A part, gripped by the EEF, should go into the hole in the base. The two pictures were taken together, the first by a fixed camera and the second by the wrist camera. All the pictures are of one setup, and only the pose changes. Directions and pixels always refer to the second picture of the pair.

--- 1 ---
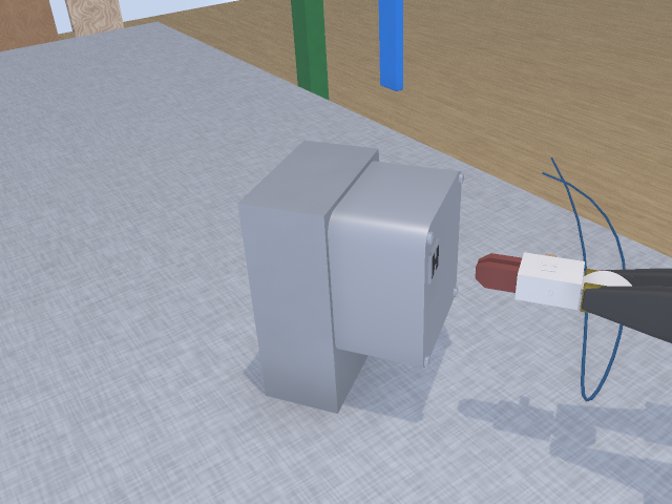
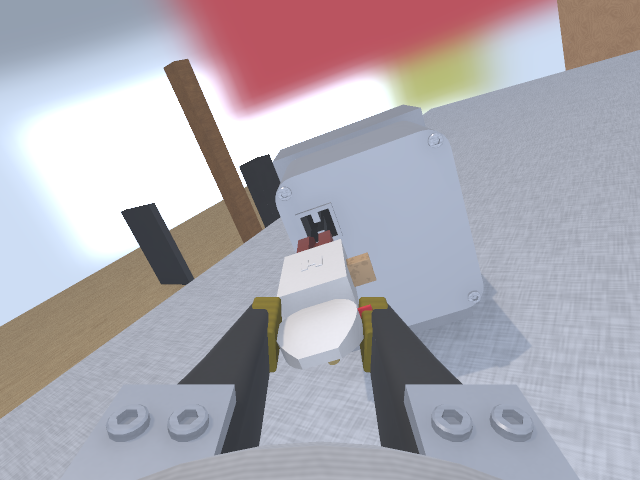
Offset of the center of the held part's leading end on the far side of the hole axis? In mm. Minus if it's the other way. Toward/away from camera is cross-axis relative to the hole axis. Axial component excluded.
+0.3
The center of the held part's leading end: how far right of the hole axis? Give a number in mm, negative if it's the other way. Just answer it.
+0.1
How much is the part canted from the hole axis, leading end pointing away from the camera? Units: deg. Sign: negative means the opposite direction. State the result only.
0
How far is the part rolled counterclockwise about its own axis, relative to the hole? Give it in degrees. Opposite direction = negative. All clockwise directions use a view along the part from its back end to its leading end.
-1
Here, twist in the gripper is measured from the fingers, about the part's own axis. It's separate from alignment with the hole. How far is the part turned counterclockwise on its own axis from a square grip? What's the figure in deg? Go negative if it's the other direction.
+19

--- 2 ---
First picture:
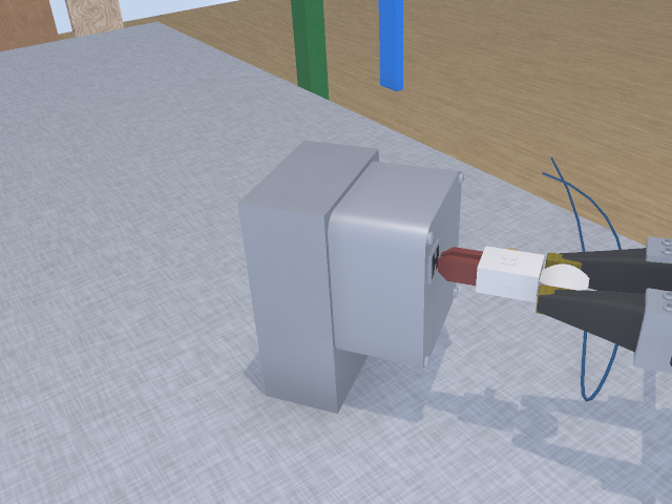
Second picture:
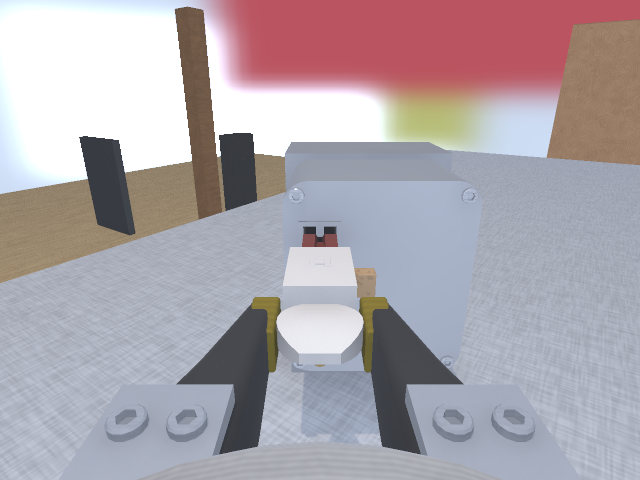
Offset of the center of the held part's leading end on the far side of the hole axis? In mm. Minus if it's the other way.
0.0
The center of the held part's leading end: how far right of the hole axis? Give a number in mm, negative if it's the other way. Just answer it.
0.0
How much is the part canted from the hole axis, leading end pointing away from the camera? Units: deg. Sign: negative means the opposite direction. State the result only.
0
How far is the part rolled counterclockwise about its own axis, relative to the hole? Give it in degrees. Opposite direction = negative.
0
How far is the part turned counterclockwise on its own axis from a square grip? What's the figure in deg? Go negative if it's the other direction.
0

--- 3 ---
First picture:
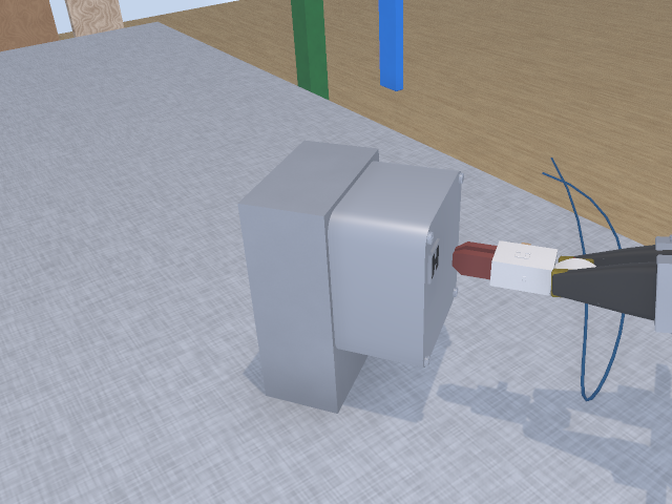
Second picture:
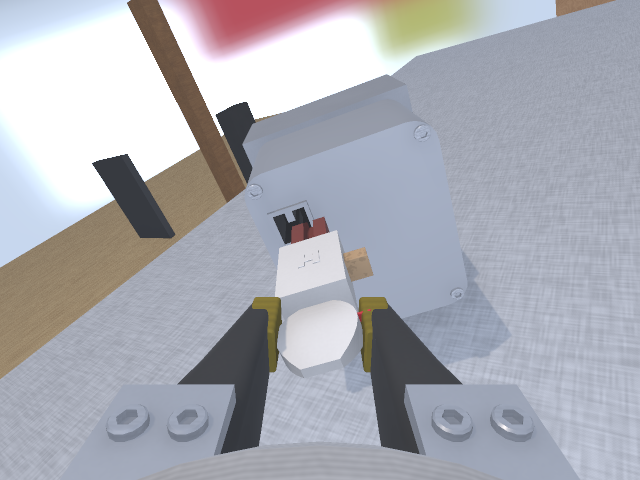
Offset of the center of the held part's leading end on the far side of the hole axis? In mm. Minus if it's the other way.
-2.2
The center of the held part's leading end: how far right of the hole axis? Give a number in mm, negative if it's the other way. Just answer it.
+7.2
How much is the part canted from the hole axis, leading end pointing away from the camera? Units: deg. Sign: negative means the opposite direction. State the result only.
0
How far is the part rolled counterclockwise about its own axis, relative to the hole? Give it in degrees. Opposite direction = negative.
-1
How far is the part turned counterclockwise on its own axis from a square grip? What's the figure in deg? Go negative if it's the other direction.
+18
